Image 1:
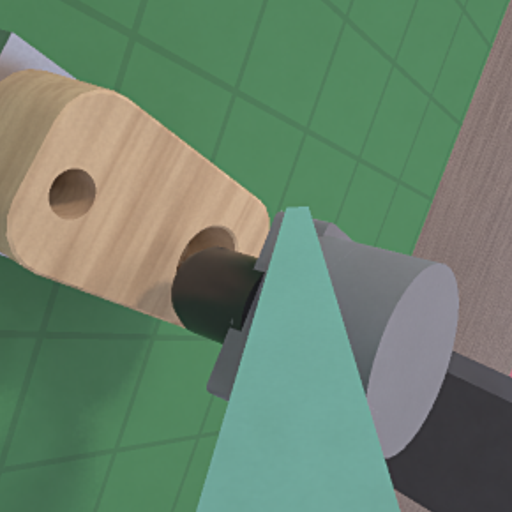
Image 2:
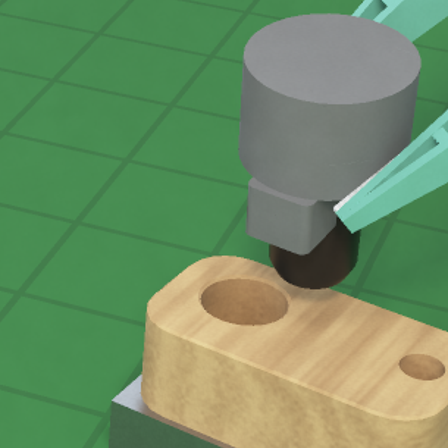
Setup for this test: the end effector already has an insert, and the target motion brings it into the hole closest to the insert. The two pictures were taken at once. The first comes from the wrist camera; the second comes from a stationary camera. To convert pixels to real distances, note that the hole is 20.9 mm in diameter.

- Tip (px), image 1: x=198, y=286
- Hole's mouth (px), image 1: x=208, y=266
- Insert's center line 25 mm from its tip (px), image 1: x=284, y=316
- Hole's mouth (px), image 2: x=244, y=299
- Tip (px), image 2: x=311, y=266
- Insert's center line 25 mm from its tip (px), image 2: x=320, y=177
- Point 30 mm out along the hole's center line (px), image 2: x=257, y=188
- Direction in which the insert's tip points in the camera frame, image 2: [0.02, 0.75, 0.67]
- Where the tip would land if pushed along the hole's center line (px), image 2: x=306, y=308
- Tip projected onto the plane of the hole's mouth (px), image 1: x=165, y=269

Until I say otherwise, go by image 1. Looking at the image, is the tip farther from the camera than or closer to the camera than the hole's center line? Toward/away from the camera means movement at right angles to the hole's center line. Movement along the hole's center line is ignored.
Closer

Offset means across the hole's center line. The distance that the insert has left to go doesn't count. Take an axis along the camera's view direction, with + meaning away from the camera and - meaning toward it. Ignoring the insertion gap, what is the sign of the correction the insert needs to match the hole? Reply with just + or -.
+

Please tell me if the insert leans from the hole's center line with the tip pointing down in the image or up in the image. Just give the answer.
Down

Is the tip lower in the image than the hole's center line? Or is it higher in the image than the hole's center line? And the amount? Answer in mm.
5.6 mm lower

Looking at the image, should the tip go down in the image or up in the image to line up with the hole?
Up
